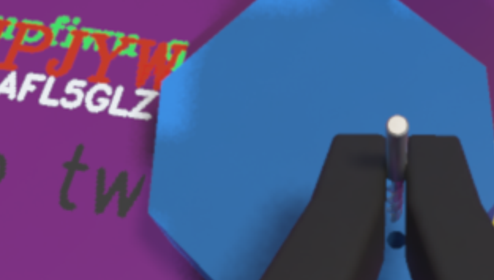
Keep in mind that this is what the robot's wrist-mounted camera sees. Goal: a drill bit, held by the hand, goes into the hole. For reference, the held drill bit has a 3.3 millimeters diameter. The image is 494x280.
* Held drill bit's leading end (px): (394, 215)
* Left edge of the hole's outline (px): (386, 239)
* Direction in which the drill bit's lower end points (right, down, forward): [0.00, 0.44, 0.90]
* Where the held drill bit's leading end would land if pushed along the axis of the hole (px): (394, 228)
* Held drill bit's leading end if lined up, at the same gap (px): (396, 226)
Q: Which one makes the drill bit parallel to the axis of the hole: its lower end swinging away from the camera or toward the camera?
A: Toward
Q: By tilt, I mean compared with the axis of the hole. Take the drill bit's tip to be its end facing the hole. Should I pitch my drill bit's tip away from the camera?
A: No.
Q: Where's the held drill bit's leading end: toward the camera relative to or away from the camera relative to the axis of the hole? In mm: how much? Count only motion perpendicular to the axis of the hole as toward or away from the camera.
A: Away, 2.4 mm
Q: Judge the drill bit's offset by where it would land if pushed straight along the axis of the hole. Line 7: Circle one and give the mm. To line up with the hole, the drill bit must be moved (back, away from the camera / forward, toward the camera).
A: Forward, toward the camera, 2.4 mm
